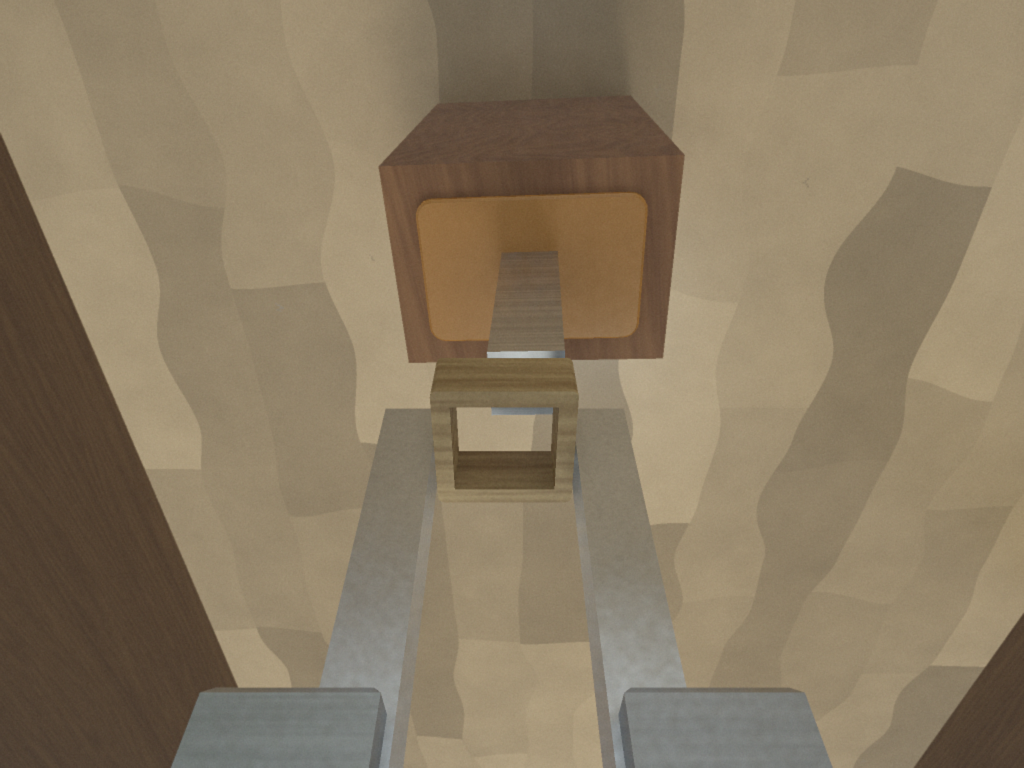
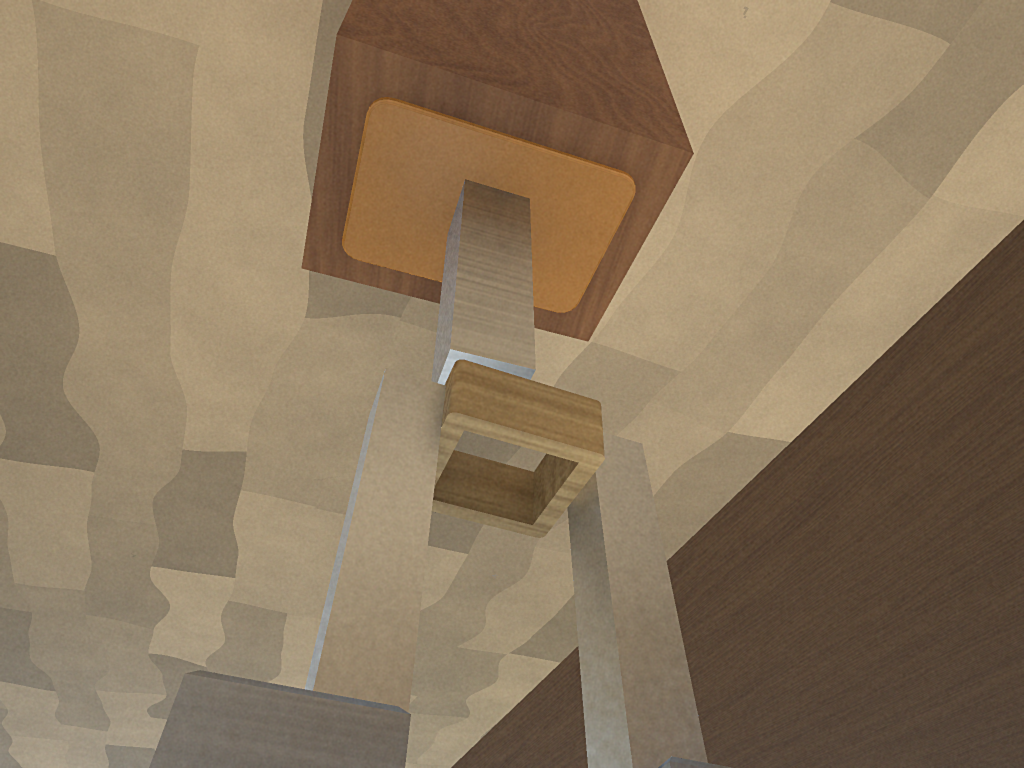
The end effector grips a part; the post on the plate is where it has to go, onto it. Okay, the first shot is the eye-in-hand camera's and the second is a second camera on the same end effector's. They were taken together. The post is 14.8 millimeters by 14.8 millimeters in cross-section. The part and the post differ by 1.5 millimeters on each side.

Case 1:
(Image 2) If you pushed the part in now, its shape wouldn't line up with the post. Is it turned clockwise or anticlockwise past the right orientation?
It's turned clockwise past it.
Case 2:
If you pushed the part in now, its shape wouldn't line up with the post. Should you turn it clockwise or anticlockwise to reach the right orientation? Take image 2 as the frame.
Turn it anticlockwise.
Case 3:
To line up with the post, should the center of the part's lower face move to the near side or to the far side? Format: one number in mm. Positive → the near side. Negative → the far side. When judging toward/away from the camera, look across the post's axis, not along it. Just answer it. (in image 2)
0.1
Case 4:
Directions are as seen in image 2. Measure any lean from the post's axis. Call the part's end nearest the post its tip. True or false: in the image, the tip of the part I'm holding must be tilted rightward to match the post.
False
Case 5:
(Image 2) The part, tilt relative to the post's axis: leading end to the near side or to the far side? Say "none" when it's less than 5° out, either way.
none
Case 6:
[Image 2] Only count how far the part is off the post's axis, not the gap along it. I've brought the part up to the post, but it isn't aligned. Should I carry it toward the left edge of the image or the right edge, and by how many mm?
The left edge, 4.1 mm
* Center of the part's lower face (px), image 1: [504, 413]
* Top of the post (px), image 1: [526, 384]
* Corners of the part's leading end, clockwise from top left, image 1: [435, 357], [573, 357], [566, 463], [443, 463]
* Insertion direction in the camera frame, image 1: [0.04, -0.54, 0.84]
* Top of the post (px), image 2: [480, 388]
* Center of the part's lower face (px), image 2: [504, 427]
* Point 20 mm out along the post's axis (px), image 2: [476, 484]
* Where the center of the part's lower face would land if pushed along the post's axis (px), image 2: [504, 390]
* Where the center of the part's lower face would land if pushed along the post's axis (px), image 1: [506, 388]
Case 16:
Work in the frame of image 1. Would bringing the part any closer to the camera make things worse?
No
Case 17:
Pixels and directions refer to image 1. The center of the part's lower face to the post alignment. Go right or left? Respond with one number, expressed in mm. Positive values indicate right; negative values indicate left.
3.9
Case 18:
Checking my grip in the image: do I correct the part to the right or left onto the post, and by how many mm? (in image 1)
Right, 3.9 mm
